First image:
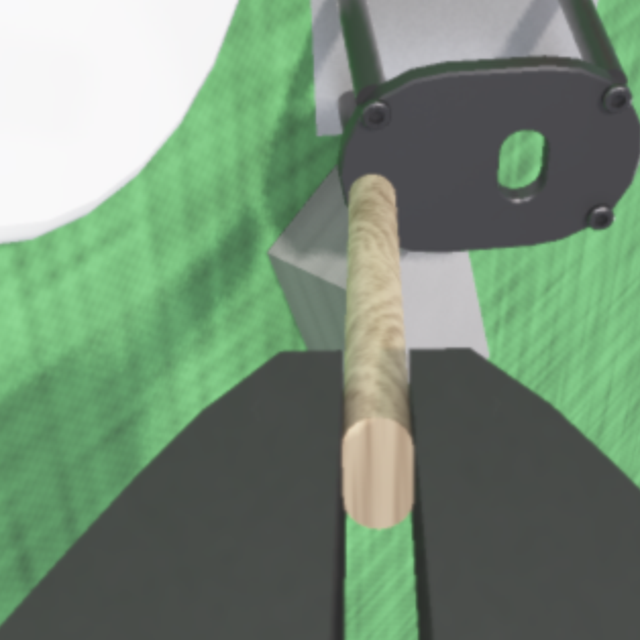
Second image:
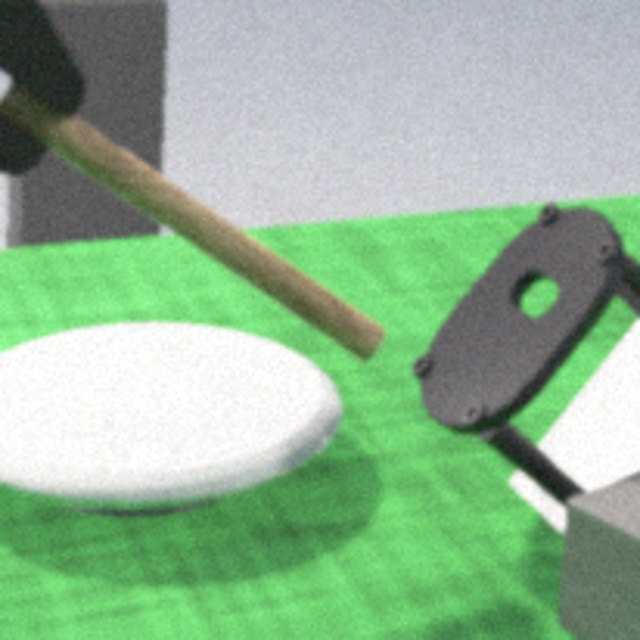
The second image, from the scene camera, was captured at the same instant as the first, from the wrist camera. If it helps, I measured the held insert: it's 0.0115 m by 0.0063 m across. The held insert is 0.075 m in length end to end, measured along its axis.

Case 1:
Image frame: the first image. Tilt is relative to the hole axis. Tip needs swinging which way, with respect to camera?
Toward the camera.
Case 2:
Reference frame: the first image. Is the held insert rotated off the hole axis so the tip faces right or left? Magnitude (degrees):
1° right
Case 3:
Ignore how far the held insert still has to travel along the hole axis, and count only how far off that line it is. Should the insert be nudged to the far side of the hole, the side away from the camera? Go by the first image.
Yes
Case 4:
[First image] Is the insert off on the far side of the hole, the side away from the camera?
No
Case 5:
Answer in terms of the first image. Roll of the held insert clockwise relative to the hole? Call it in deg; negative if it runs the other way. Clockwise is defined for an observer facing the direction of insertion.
1
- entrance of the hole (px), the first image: [522, 167]
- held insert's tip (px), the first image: [372, 215]
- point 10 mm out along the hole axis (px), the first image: [535, 207]
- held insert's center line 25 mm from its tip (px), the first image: [373, 278]
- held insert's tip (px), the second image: [372, 343]
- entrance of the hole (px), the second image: [533, 292]
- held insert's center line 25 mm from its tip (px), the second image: [253, 262]
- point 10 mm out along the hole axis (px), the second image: [498, 260]
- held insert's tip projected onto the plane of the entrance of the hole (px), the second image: [430, 392]
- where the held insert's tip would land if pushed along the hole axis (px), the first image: [359, 150]
